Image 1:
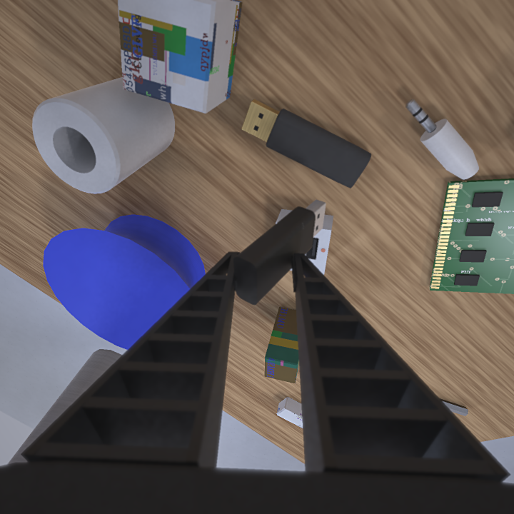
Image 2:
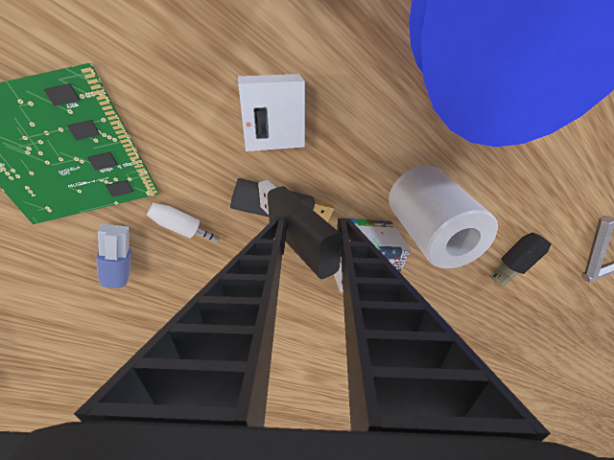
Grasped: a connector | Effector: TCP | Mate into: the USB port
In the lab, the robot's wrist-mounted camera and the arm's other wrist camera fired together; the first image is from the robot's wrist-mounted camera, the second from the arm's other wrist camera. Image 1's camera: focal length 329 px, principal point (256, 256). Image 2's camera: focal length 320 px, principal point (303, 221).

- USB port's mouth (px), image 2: (261, 123)
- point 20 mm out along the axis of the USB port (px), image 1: (306, 275)
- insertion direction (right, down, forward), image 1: [0.25, -0.59, 0.77]
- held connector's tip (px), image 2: (264, 193)
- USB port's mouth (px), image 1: (312, 248)
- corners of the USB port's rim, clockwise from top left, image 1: (308, 236), (318, 238), (315, 259), (305, 258)
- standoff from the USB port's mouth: 12.2 mm
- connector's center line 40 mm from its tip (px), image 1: (260, 267)
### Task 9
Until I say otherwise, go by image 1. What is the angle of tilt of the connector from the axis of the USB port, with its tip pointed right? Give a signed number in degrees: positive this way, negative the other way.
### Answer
21
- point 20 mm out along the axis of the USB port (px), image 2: (265, 142)
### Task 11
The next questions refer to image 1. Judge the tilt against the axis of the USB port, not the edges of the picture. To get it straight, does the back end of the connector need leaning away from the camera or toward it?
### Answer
Toward the camera
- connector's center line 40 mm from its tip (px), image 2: (316, 243)
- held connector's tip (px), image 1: (319, 214)
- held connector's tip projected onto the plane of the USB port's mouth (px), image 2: (261, 179)
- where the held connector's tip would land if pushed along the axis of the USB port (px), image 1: (322, 200)
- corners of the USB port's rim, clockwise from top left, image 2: (254, 108), (266, 107), (268, 137), (256, 138)
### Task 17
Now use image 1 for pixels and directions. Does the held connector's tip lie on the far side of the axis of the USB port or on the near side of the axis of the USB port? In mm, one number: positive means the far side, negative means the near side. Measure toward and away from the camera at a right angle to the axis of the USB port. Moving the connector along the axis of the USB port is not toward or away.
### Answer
-25.8
